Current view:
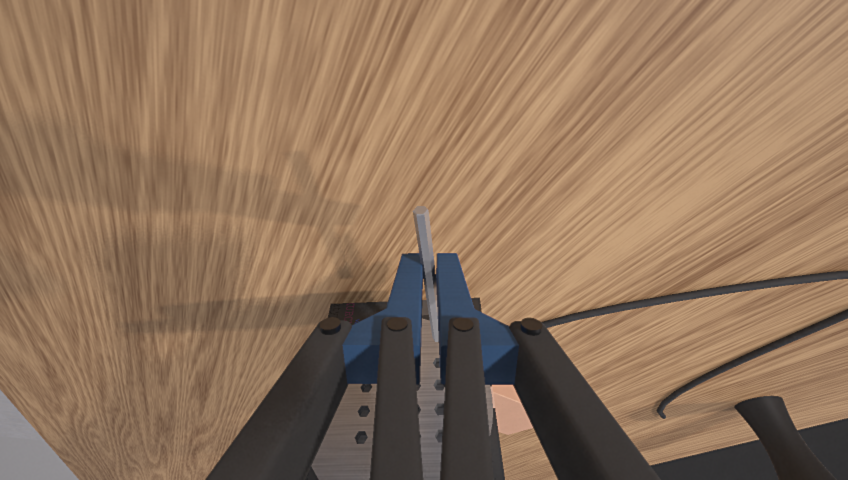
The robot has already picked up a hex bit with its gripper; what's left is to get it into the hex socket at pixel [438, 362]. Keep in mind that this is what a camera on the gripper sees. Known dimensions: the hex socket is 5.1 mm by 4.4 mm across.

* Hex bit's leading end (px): (437, 337)
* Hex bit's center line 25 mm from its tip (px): (433, 304)
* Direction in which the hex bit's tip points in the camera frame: [0.10, 0.69, 0.72]
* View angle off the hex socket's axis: 25 deg
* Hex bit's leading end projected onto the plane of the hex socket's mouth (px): (438, 351)
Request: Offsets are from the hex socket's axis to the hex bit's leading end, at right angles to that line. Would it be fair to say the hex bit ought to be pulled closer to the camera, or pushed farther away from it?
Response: pulled
